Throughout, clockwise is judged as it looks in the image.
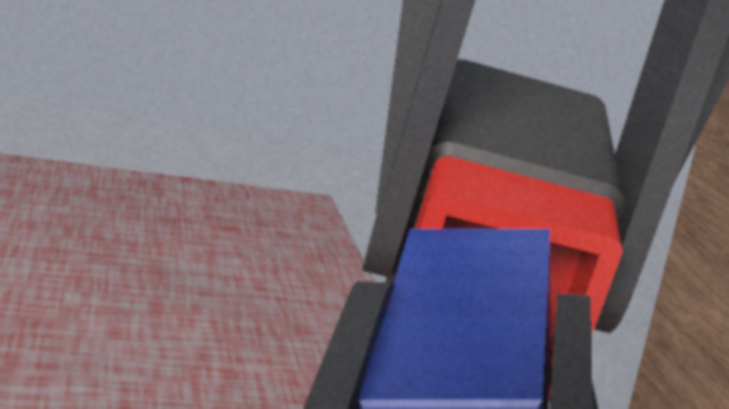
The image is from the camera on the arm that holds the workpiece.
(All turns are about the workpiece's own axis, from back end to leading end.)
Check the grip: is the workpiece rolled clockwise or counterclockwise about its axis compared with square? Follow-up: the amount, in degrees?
counterclockwise, 4°
